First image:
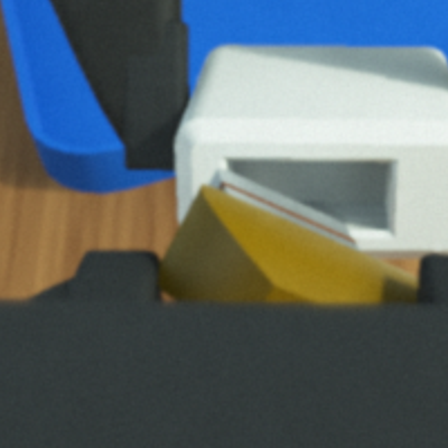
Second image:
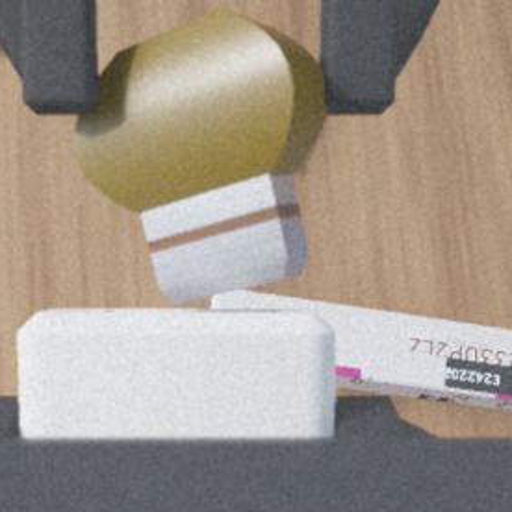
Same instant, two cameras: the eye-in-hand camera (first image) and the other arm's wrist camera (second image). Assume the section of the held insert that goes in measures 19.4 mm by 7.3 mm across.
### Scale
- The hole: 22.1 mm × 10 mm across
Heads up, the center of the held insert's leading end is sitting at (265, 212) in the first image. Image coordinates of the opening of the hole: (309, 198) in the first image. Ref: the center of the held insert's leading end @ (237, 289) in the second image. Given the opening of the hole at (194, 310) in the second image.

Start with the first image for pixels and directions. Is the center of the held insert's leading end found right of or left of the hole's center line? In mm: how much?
5.6 mm left
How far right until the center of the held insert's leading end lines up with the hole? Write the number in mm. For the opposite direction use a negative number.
+5.6
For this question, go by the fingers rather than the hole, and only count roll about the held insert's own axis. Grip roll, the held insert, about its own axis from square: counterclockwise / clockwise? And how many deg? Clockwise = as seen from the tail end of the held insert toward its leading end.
29 degrees clockwise
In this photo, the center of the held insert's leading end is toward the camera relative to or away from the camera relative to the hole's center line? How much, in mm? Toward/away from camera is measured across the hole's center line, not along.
1.6 mm away
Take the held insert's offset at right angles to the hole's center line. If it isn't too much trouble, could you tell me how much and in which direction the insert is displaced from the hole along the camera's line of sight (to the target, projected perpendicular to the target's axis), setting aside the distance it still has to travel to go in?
1.6 mm away from the camera
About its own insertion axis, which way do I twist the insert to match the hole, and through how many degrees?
Counterclockwise, through 29 degrees.
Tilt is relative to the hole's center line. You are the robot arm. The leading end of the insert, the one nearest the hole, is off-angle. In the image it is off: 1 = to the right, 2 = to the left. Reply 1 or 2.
2
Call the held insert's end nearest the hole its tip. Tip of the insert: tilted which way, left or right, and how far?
14° to the left
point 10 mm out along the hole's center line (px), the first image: (307, 226)
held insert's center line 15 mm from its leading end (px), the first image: (288, 260)
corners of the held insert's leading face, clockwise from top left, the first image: (221, 167), (329, 216), (307, 255), (199, 208)
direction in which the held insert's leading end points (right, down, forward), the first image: [-0.22, -0.46, 0.86]
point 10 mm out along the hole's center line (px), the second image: (194, 234)
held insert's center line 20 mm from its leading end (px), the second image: (202, 139)
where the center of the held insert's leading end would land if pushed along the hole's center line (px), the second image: (237, 310)
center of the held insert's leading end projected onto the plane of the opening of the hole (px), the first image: (266, 205)
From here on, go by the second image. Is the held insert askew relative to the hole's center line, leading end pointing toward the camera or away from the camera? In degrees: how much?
1 degree toward
